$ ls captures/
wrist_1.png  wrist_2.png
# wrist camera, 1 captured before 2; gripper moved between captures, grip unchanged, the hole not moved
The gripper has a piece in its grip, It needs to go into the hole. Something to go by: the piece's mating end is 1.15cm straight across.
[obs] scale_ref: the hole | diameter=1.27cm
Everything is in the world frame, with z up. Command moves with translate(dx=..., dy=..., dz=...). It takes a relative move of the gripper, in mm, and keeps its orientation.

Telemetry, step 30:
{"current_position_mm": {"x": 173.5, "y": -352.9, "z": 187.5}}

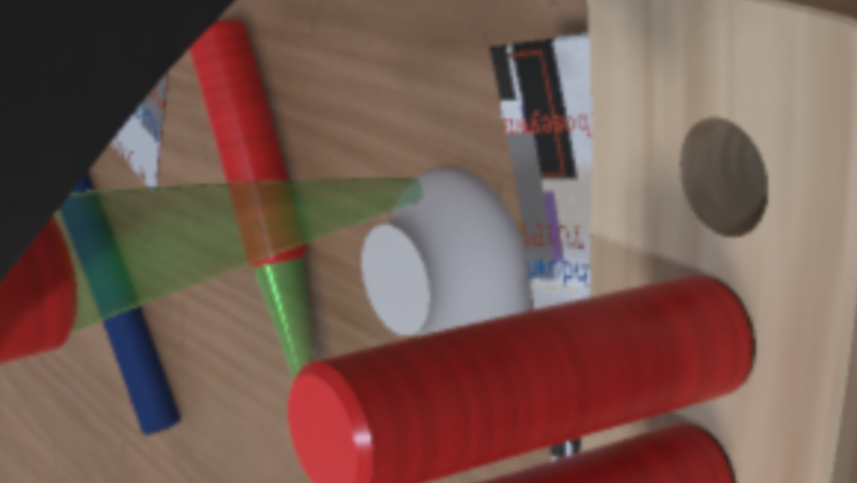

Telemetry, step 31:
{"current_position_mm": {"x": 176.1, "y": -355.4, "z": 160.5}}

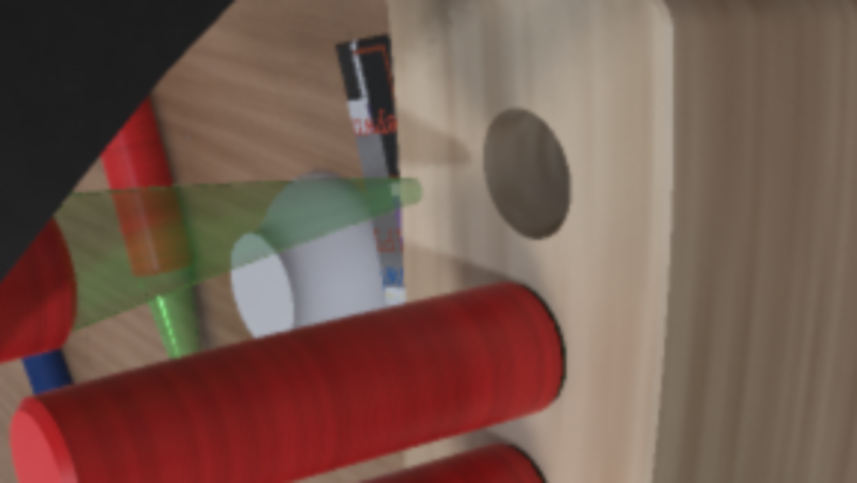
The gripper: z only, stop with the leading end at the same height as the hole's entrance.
translate(dx=0.0, dy=0.0, dz=-13.7)

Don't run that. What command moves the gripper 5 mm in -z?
translate(dx=0.0, dy=0.0, dz=-5.0)
